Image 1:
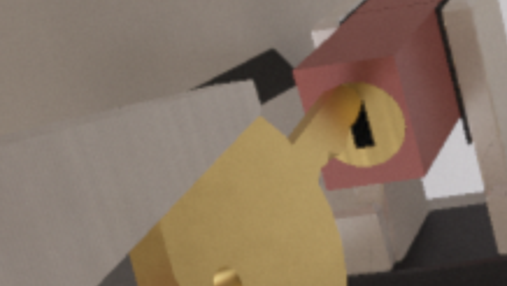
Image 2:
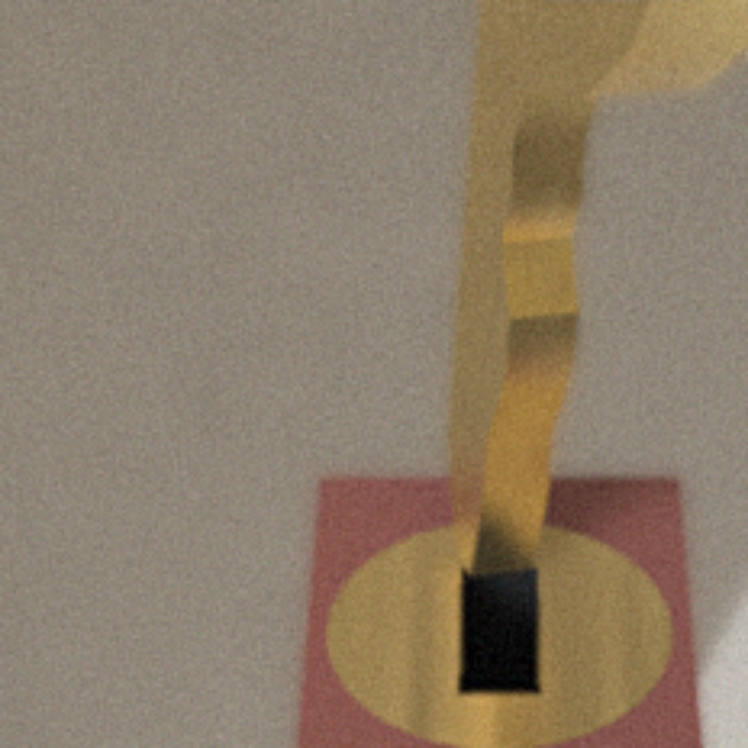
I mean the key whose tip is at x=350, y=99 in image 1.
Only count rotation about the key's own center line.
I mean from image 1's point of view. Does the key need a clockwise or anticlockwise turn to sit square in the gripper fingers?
Clockwise
